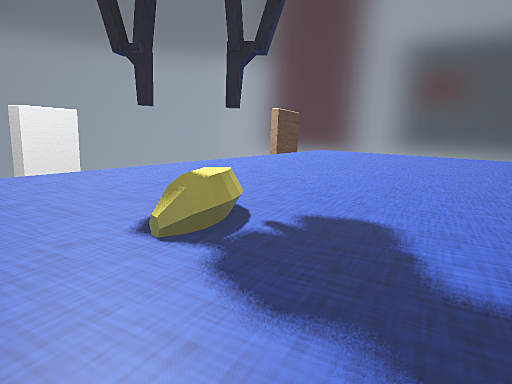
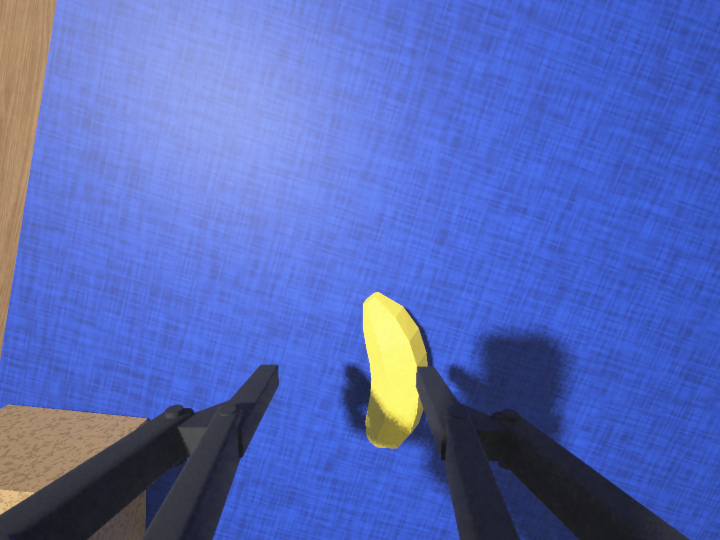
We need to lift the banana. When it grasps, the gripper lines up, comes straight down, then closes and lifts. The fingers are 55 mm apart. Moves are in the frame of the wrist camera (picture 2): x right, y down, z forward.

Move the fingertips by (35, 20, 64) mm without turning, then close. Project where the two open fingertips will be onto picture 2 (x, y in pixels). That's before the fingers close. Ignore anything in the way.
(363, 372) and (454, 373)

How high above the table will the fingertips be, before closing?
6 mm

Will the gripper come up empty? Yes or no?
No

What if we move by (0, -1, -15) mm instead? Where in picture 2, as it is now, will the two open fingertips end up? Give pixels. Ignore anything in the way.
(267, 387) and (423, 389)

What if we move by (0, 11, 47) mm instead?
(300, 367) and (400, 369)

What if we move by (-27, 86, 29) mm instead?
(238, 531) and (350, 532)

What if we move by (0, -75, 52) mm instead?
(302, 210) and (399, 212)

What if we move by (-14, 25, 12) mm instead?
(253, 424) and (379, 426)

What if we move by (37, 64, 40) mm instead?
(368, 471) and (472, 473)

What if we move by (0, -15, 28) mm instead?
(293, 326) and (406, 327)

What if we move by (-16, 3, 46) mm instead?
(270, 353) and (371, 354)
